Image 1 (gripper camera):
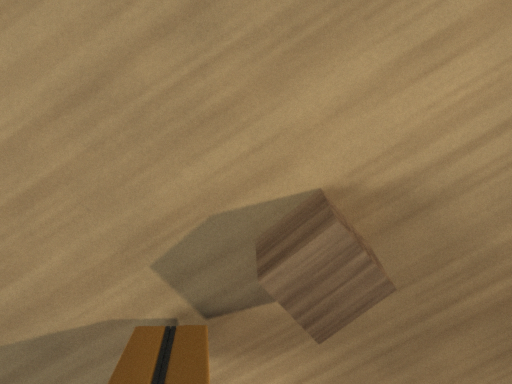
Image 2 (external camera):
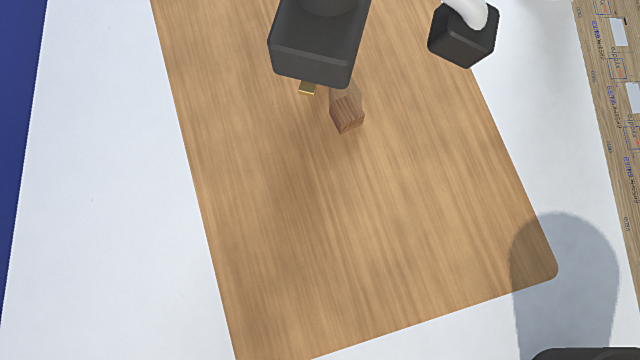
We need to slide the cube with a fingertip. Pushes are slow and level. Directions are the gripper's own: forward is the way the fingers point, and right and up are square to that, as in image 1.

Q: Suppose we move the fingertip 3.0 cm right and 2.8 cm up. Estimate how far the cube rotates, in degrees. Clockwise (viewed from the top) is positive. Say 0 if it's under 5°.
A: 31

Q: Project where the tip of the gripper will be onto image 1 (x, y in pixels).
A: [280, 260]
